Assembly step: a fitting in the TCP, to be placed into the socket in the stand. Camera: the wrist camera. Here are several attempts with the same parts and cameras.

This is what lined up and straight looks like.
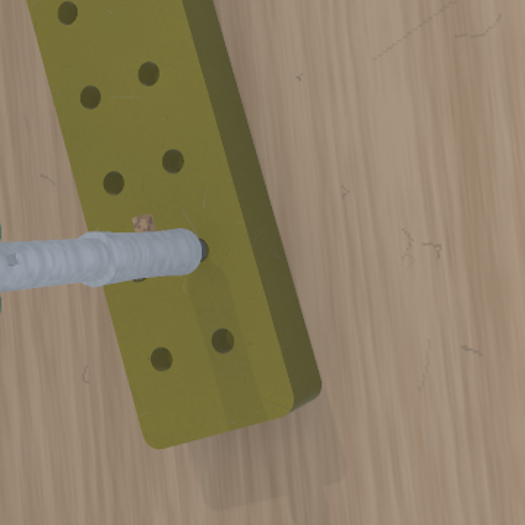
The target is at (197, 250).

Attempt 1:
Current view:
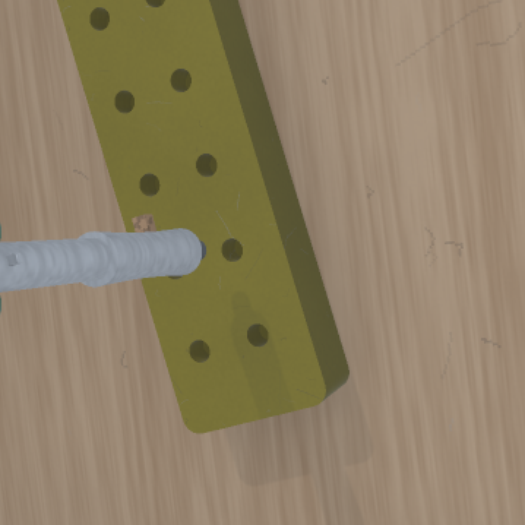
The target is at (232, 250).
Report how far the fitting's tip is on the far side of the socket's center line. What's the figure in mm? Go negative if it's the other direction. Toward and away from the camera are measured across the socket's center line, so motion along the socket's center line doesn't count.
2

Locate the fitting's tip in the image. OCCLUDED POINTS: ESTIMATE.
(197, 250)

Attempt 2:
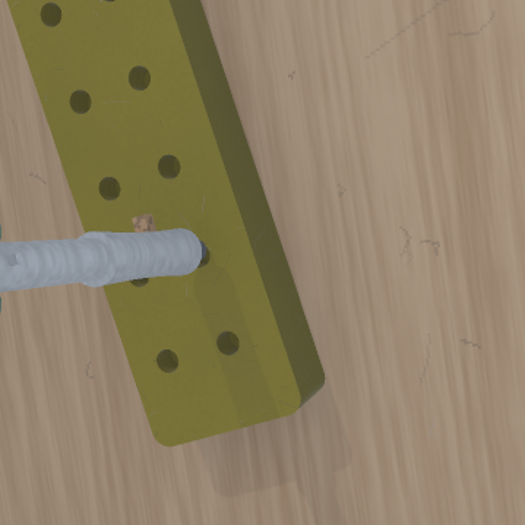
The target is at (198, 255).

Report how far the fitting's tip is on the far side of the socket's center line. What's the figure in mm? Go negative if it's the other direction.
-1

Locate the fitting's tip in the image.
(197, 250)

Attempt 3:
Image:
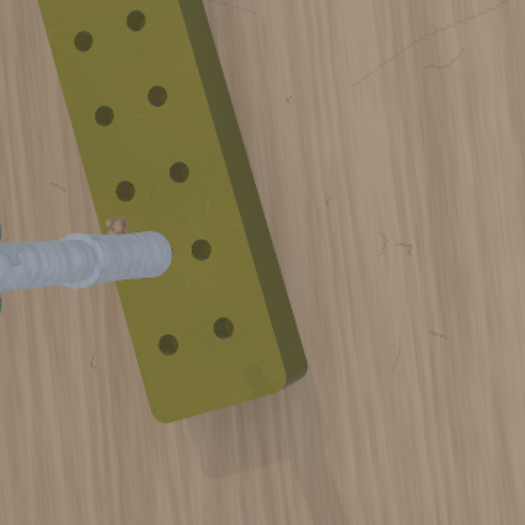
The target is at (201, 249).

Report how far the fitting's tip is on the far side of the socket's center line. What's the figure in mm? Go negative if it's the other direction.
-3

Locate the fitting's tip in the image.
(163, 253)

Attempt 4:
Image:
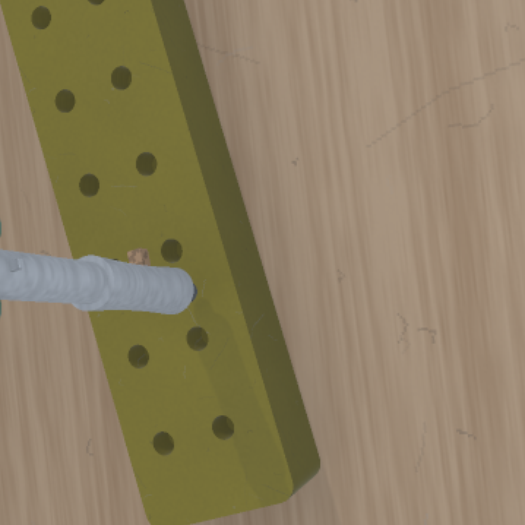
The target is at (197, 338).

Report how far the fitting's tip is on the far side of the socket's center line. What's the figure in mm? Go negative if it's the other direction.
-2

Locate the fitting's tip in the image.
(187, 292)

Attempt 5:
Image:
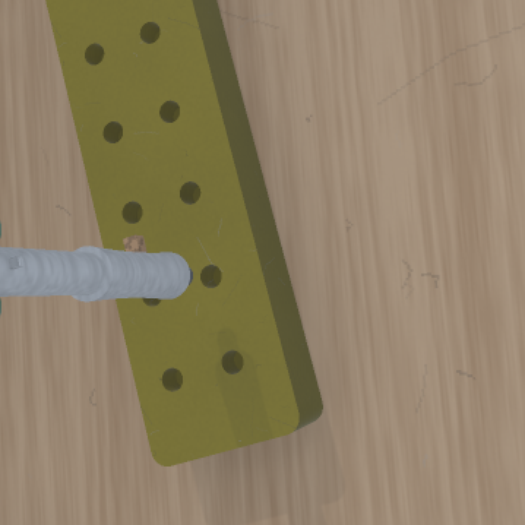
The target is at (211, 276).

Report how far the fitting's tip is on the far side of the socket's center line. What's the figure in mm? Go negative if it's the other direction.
0

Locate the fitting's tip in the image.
(183, 276)
